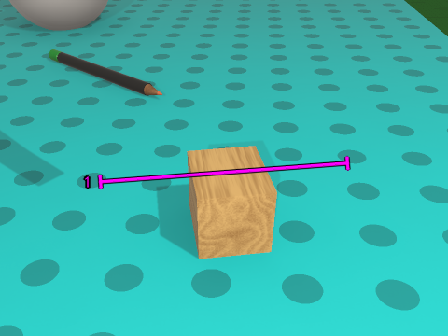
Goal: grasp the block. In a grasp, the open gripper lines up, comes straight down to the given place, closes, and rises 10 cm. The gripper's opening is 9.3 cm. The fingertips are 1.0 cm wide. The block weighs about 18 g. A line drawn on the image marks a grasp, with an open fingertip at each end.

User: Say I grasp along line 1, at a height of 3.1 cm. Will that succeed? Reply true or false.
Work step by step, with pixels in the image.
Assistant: Open fingertips: [100, 181] and [347, 163]
Way in: clear.
Between the pads: nothing. They close 0.3 cm short of it.
Answer: false
